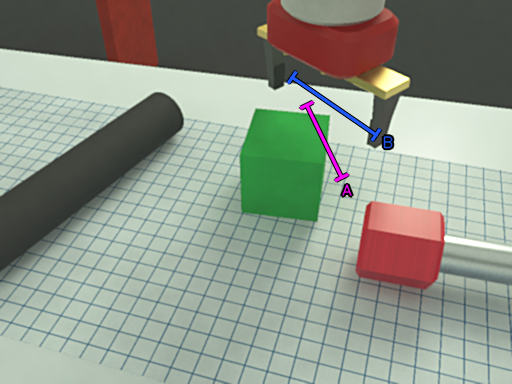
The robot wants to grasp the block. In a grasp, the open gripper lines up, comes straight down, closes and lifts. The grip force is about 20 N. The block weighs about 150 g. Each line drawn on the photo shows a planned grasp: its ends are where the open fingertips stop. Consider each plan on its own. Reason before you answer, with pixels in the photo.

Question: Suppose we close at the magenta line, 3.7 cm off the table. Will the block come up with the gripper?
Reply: Open fingertips: (306, 105) and (341, 177)
Way in: clear.
The fingers overlap it by 1.5 cm from their tips.
They only catch its edge, so the first finger pushes it aside.
Answer: No

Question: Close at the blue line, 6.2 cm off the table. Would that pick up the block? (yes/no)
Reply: Open fingertips: (292, 77) and (375, 134)
Way in: clear.
Between the pads: nothing. They close 1.0 cm short of it.
Answer: no
